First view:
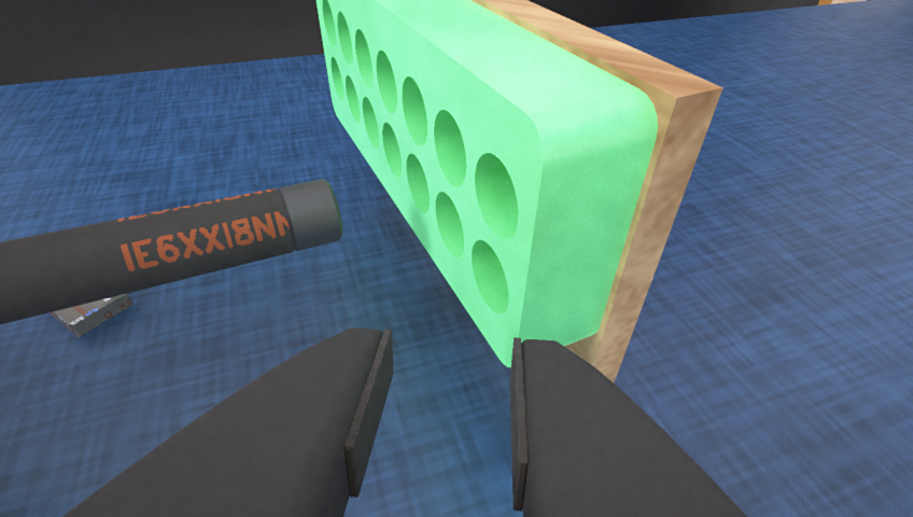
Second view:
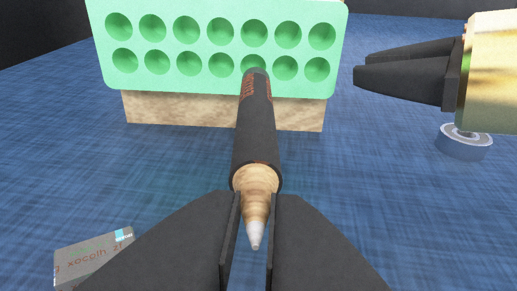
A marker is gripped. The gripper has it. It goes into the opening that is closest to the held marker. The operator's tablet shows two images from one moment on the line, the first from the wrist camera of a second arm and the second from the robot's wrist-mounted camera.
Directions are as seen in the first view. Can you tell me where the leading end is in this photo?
(333, 209)
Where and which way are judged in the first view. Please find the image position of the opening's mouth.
(417, 184)
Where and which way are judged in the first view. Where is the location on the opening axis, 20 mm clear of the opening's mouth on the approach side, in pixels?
(356, 198)
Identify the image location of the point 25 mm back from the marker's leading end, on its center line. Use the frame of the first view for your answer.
(245, 229)
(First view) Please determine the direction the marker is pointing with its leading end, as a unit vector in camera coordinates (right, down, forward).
[0.89, -0.26, 0.38]
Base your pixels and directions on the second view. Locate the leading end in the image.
(255, 80)
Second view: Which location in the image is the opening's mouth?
(253, 67)
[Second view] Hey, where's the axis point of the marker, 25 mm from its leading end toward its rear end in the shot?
(255, 92)
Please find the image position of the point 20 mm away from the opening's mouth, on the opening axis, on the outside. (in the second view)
(251, 75)
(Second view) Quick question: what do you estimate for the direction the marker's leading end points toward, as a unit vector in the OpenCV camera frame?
[-0.01, -0.49, 0.87]
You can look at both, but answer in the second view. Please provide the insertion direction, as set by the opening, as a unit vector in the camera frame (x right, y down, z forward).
[0.03, -0.53, 0.85]
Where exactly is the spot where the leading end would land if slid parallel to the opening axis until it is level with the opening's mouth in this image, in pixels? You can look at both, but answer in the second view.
(257, 67)
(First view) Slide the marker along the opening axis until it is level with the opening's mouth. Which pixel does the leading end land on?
(421, 188)
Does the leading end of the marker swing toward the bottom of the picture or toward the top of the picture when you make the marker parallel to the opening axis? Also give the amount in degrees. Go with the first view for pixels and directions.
1 deg up
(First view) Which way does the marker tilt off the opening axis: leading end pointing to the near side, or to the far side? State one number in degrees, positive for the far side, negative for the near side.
3
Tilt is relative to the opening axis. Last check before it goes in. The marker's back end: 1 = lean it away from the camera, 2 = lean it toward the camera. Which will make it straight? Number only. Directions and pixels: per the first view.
1
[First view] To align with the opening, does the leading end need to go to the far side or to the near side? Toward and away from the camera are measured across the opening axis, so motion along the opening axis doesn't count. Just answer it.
far side
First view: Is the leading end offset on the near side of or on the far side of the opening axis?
near side
